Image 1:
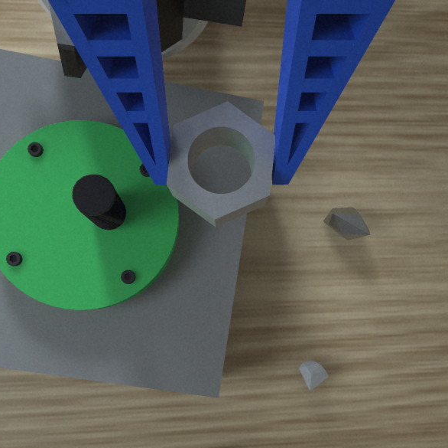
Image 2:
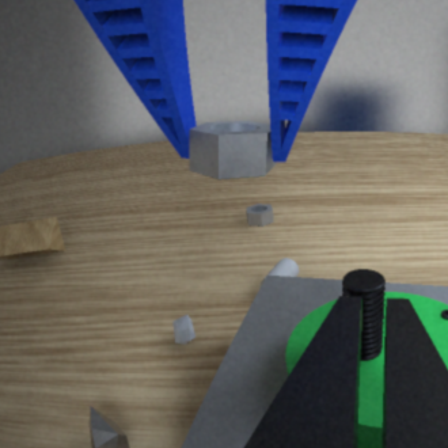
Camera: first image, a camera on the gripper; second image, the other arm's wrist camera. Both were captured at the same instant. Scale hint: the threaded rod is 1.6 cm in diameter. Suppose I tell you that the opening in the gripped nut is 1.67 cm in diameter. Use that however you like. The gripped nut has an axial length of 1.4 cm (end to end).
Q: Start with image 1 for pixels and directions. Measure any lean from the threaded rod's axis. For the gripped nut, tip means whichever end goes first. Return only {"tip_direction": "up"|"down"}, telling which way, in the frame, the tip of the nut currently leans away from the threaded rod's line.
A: {"tip_direction": "up"}
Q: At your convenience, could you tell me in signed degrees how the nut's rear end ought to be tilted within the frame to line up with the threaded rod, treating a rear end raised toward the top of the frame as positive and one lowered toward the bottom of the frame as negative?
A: +2°
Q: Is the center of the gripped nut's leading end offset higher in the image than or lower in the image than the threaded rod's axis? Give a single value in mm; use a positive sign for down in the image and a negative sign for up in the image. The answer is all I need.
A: 4
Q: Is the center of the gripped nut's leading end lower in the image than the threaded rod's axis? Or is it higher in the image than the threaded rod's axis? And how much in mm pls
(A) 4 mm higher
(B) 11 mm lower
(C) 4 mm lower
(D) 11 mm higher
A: C
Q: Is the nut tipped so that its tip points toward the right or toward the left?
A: Its tip points toward the right.
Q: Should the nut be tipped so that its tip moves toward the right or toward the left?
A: Its tip should move toward the left.
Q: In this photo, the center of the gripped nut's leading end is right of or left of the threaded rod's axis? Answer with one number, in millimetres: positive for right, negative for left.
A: 43
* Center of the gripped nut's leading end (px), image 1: (221,174)
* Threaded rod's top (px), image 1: (93,194)
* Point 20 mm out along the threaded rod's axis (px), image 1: (80,178)
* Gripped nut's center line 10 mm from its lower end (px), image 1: (221,164)
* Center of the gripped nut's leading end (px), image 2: (233,167)
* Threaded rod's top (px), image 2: (363,278)
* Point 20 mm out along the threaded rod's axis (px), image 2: (365,227)
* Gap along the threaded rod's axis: 41 mm
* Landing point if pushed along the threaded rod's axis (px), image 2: (245,275)
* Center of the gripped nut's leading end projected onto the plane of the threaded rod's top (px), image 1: (211,207)
